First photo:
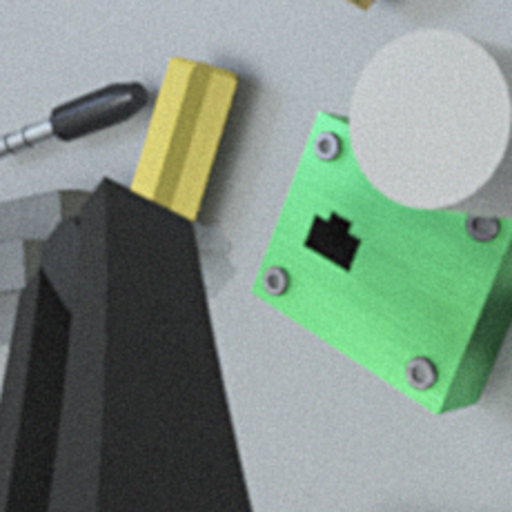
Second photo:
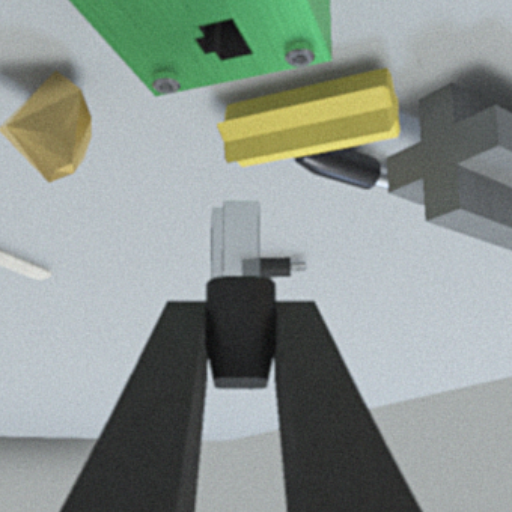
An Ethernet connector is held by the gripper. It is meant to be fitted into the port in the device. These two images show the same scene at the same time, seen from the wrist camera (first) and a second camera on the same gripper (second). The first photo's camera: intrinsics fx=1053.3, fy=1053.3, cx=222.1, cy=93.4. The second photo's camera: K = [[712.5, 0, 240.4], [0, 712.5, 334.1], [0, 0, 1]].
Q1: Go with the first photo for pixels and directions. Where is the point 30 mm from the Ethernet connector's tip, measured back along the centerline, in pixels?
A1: [83, 265]
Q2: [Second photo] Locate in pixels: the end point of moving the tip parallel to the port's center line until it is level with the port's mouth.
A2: [241, 37]
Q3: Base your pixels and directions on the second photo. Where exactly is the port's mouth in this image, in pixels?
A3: [226, 40]
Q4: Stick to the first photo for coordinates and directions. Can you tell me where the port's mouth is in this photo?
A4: [331, 242]
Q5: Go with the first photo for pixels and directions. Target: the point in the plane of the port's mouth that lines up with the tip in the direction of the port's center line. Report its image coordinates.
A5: [325, 256]
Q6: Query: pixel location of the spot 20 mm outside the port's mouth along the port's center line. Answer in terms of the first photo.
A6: [272, 243]
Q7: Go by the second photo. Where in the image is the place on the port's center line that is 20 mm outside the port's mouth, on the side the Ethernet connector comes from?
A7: [225, 132]
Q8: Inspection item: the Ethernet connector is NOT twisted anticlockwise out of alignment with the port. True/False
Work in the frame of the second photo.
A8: True
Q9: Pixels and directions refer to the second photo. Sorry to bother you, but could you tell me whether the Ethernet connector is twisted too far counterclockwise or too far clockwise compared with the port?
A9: Clockwise
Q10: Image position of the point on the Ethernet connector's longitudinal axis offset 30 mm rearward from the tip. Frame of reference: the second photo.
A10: [240, 369]
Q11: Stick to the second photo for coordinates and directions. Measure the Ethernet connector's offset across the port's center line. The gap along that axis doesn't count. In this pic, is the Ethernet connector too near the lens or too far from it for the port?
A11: Too near
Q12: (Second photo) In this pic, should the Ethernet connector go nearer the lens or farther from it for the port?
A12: Farther
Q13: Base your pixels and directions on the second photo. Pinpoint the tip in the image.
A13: [241, 212]
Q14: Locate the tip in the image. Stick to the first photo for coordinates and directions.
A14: [208, 259]
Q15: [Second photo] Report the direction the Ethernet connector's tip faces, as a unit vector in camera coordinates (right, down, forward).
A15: [0.00, -0.97, 0.22]
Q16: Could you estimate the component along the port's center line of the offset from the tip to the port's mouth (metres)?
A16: 0.0368 m
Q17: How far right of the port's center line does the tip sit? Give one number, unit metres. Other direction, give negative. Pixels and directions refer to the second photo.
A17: 0.0030
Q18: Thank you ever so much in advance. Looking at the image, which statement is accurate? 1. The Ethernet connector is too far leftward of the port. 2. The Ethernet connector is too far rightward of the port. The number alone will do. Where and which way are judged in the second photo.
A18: 2
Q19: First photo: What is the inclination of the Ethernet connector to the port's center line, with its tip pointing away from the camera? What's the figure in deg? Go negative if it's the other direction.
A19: 1
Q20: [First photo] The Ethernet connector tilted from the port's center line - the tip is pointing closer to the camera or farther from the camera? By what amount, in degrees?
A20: farther, 1°
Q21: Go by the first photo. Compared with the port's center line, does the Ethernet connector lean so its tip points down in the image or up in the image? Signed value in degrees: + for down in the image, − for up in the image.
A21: 0
